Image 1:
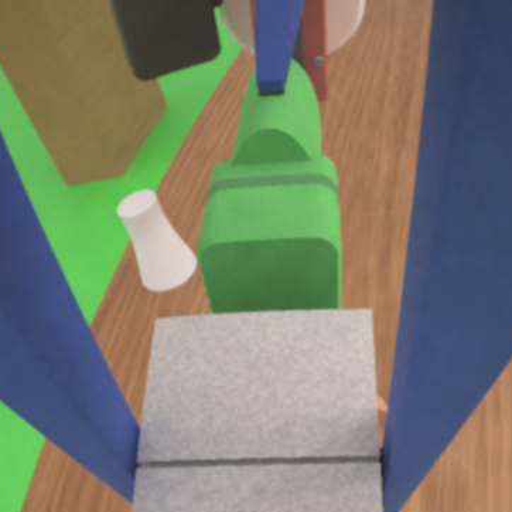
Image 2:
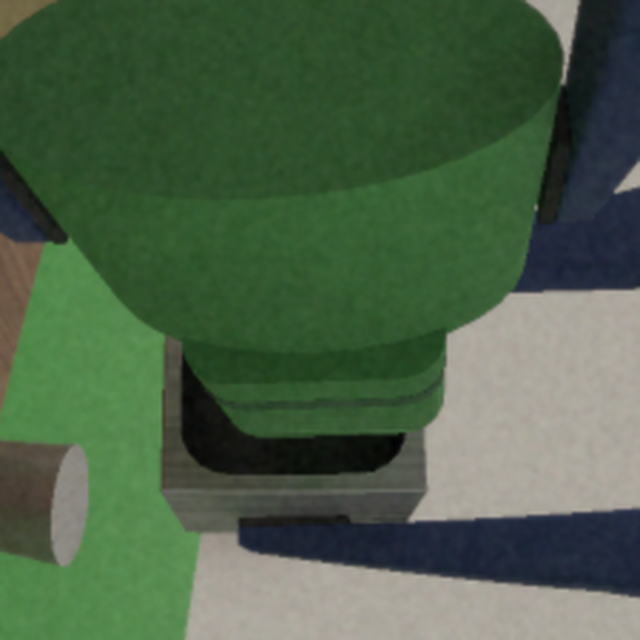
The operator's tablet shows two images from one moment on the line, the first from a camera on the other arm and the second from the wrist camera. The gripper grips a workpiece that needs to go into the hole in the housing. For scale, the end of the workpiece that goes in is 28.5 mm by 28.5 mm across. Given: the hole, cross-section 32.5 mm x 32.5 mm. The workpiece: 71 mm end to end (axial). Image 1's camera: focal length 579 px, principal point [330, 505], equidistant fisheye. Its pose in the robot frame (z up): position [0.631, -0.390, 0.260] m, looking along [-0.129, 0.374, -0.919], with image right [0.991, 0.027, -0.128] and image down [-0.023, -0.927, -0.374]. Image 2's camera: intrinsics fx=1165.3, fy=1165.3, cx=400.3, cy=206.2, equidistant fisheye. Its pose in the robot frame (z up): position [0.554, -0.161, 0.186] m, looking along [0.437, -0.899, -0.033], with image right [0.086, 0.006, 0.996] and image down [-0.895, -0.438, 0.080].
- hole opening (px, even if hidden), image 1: [271, 365]
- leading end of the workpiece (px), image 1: [272, 289]
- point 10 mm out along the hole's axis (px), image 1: [273, 324]
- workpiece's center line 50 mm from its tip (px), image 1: [279, 161]
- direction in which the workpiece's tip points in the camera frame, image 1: [0.03, 0.91, -0.41]
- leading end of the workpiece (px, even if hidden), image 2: [334, 332]
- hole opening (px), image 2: [293, 364]
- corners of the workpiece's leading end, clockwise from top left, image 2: [234, 241], [431, 233], [440, 428], [232, 434]
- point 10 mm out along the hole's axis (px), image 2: [293, 344]
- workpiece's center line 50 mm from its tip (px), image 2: [290, 178]
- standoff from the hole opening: 15 mm
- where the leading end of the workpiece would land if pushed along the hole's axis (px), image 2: [330, 363]
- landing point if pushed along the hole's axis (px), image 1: [269, 351]
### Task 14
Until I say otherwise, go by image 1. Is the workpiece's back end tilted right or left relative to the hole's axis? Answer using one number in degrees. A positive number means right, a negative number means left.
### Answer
0
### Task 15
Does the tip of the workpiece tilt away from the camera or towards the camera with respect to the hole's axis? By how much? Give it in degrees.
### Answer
towards, 7 degrees
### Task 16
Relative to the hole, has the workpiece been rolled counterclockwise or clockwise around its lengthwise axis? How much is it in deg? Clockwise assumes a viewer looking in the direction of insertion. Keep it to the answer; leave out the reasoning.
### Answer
0 degrees
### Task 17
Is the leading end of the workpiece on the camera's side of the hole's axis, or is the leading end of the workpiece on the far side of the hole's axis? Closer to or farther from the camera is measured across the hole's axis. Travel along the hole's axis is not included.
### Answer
camera's side
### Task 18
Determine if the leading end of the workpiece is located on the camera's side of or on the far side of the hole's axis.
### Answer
camera's side
